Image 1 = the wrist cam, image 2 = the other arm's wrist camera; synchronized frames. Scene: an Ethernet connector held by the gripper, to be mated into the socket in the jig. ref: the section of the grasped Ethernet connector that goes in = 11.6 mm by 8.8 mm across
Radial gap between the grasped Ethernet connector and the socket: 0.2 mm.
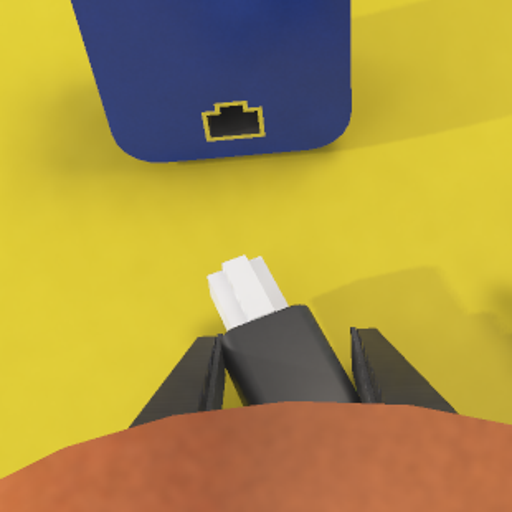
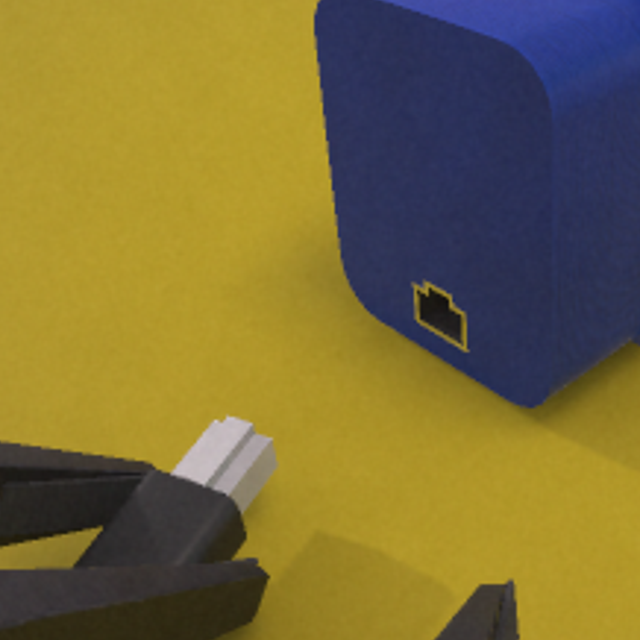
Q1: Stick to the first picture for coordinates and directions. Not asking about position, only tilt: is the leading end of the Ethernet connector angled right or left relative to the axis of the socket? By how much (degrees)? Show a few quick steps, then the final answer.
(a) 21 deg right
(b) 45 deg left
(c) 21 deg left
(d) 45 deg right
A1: Leading end at (235,275)
30 mm back along its center line: (297,397)
If it were straight, that would be at (236,408)
The difference has a component of 61.5 px right
At about 5.63 px/mm, that's 61.5 / 5.63 = 10.9 mm
Its tail end leans asin(10.9 / 30) = 21° that way, so its leading end points left
=> c
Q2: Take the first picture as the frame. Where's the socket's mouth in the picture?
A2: (233,124)
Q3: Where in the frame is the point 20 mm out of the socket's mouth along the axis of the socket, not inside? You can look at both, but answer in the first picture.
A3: (234,183)
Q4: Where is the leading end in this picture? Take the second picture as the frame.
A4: (246,442)
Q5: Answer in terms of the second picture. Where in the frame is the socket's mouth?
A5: (440,317)
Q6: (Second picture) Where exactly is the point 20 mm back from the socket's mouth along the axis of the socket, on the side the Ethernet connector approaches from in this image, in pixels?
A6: (358,367)
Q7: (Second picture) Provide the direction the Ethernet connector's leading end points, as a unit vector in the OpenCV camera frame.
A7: [0.36, -0.66, 0.66]
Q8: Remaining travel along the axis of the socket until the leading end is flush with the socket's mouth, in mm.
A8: 45.2 mm
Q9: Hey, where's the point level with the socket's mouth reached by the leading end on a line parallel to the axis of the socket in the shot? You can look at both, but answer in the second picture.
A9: (440,320)
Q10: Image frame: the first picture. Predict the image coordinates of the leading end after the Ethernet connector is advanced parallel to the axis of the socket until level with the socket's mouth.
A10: (234,126)
